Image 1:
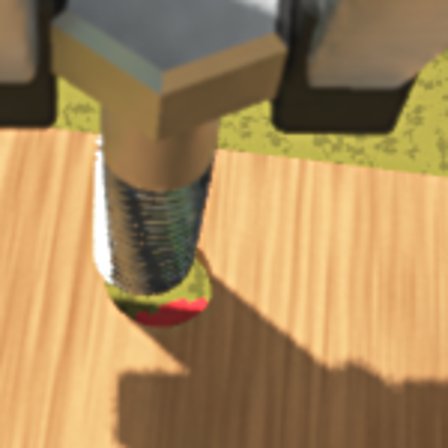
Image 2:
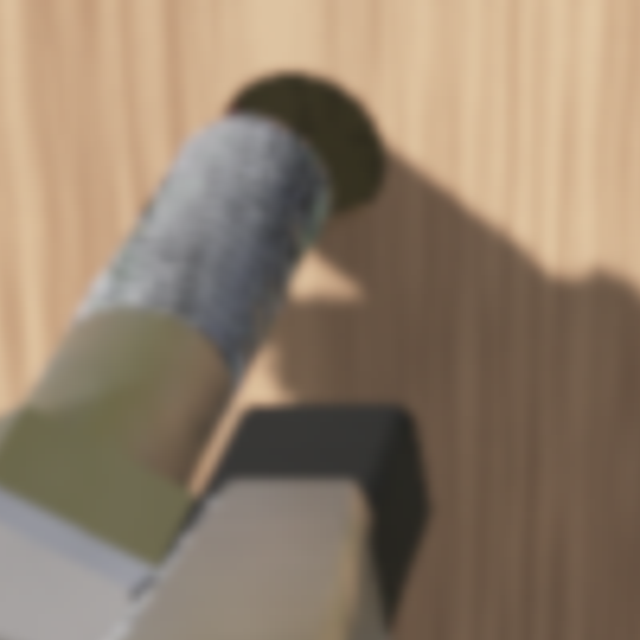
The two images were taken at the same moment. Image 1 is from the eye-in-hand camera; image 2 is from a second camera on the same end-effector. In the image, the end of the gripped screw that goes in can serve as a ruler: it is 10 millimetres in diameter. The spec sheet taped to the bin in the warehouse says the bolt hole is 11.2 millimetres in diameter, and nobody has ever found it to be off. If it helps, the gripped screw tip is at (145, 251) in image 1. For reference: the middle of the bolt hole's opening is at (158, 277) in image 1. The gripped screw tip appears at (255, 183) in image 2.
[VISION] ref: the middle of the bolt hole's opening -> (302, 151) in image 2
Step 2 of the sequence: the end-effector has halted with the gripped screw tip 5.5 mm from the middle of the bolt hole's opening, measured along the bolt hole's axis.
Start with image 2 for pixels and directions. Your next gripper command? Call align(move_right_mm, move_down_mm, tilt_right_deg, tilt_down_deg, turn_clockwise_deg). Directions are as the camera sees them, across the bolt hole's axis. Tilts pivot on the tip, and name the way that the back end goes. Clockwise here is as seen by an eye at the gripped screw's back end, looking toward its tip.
align(1.7, -0.1, 1, -6, 0)
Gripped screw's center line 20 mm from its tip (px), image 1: (155, 160)
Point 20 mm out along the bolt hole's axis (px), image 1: (174, 172)
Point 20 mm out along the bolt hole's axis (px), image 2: (220, 269)
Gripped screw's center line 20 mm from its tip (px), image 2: (165, 342)
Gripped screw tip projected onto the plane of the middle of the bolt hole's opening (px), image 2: (277, 153)
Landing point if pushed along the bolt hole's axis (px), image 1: (142, 278)
